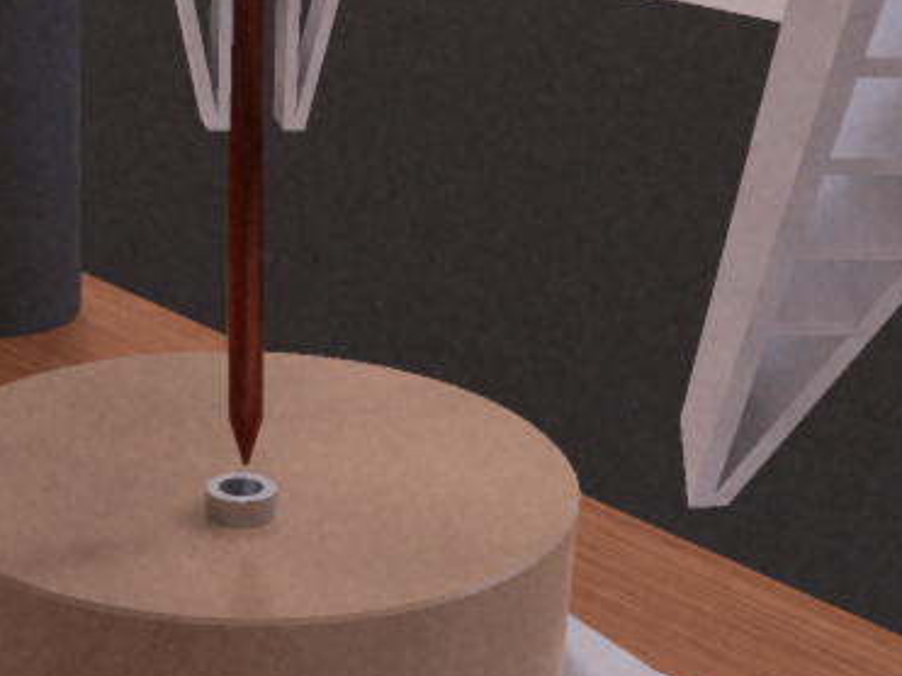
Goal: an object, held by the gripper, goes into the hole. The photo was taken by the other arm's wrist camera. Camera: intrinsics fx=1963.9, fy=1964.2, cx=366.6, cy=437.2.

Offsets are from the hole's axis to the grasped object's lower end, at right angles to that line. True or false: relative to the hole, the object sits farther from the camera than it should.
False

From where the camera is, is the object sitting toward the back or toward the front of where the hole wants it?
front

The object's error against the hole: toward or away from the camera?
Toward
